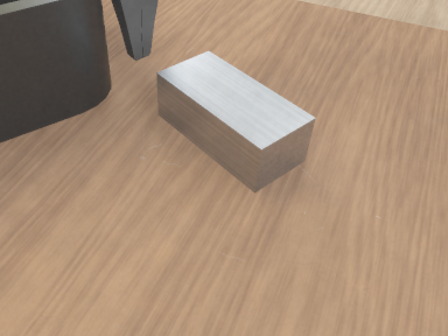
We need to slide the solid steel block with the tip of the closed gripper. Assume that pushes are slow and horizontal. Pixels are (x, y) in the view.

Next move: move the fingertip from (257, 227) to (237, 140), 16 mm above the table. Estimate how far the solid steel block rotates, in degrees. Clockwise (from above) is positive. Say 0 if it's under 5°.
-12
